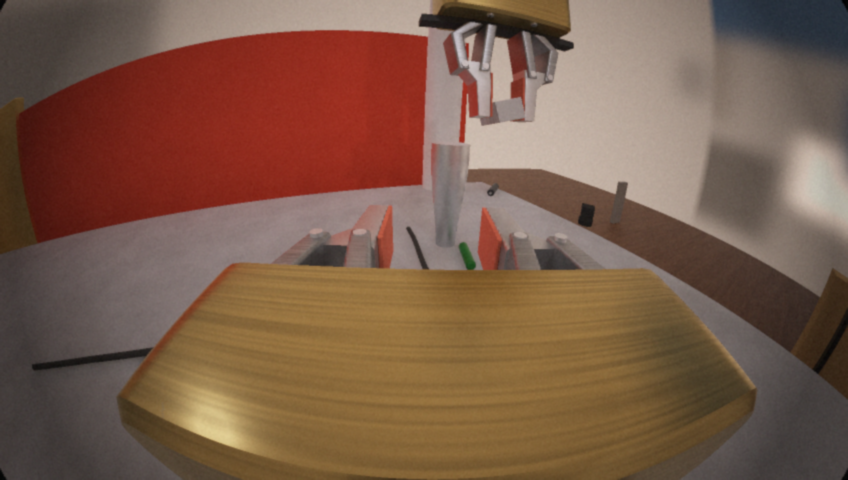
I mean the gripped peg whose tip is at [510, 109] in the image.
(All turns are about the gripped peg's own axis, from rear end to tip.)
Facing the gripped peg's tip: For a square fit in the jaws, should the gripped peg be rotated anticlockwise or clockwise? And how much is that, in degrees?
clockwise, 16 deg
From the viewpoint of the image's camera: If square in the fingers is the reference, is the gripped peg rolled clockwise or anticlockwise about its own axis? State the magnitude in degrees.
anticlockwise, 16 deg
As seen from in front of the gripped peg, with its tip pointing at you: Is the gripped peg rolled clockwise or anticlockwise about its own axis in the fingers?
anticlockwise
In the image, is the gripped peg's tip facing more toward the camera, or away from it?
toward
